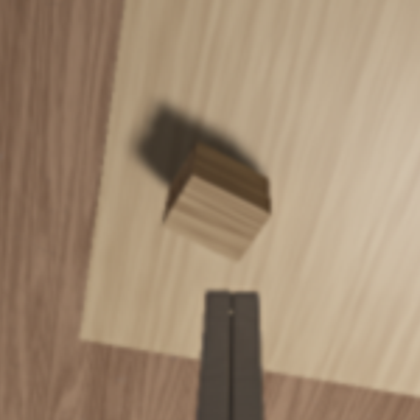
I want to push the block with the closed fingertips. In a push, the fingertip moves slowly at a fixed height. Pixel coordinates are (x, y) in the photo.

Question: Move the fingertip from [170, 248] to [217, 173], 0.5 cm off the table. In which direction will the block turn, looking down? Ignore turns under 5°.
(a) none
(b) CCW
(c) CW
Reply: c
